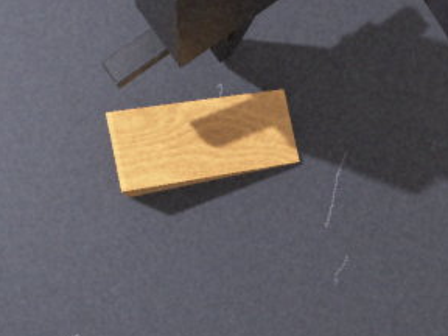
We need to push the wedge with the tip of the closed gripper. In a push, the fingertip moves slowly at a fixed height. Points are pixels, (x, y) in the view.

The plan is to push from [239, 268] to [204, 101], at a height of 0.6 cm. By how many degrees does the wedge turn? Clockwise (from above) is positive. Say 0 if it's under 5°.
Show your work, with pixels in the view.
In the view, it goes mostly up.
The center of mass is at [183, 145].
The push's line passes right of the center of mass.
Pushing up, right of the center of mass, turns it counterclockwise.
Answer: -58
